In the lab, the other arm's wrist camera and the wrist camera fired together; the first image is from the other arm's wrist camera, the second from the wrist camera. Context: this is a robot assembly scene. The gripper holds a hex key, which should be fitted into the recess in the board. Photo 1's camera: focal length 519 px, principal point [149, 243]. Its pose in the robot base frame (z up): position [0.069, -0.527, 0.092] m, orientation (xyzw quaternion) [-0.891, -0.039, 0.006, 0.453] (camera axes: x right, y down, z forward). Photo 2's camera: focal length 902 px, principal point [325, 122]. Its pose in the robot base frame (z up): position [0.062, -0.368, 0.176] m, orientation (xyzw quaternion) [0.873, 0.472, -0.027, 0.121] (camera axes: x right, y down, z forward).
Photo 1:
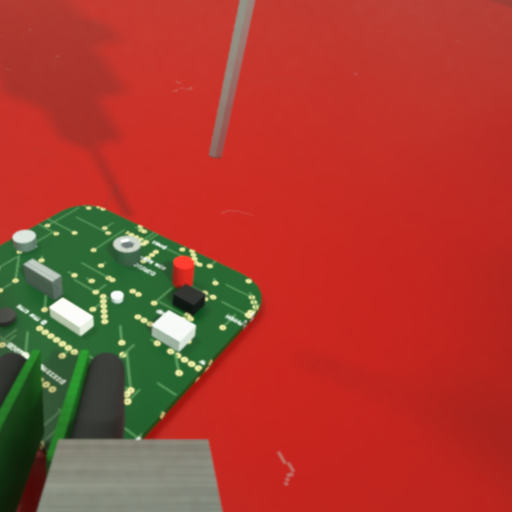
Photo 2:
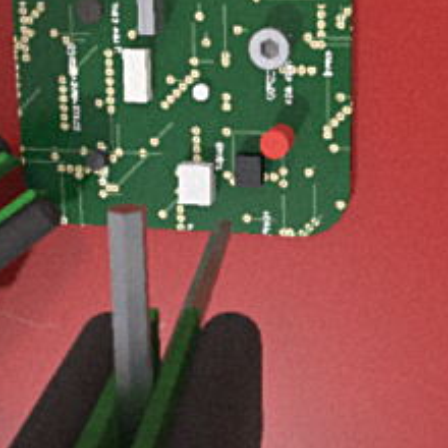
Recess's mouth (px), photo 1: [127, 243]
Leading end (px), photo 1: [215, 156]
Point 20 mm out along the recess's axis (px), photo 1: [127, 180]
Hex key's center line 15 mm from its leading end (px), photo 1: [229, 85]
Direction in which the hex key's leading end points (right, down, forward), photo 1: [-0.13, 0.87, 0.48]
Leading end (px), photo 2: [223, 226]
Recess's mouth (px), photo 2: [268, 49]
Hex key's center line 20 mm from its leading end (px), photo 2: [207, 271]
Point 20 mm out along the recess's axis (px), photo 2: [242, 61]
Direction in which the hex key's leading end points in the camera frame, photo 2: [0.00, -0.20, 0.98]
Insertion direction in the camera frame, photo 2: [0.16, -0.19, 0.97]
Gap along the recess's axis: 34.8 mm
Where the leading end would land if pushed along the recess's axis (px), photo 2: [271, 173]
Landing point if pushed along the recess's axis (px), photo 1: [201, 280]
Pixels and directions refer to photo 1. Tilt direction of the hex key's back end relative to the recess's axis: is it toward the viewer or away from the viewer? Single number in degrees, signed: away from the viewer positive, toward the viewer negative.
7.2
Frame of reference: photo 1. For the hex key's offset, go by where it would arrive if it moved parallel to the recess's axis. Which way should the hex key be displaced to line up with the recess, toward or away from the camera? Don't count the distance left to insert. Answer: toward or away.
away
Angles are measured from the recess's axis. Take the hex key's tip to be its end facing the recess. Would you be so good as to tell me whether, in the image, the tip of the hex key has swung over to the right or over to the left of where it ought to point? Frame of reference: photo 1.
It has swung 5.9° over to the left.
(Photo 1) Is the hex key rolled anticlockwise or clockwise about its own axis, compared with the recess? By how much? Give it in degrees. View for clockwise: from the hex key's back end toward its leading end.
Hard to tell from this view: somewhere between 14.0 degrees clockwise and 17.0 degrees anticlockwise. I'd look again from closer, or from another side.
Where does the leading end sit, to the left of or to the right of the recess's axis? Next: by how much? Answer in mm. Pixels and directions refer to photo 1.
20.2 mm right
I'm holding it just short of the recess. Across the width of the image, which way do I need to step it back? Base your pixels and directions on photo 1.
To the left.
